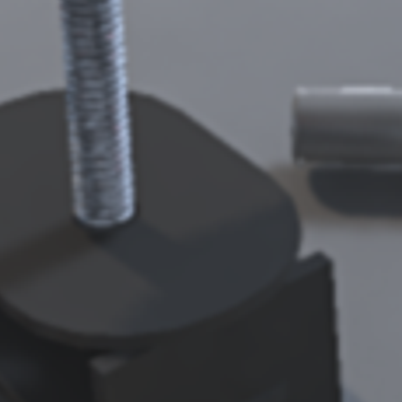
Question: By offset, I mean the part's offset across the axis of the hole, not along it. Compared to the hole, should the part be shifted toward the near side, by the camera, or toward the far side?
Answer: Toward the far side, 2 mm.

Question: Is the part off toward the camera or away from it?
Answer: toward

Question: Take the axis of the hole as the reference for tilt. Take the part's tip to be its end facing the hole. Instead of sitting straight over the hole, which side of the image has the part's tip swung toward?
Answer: Left

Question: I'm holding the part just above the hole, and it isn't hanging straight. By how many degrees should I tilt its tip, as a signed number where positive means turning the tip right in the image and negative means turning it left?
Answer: 2.9°

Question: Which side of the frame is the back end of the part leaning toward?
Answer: Right
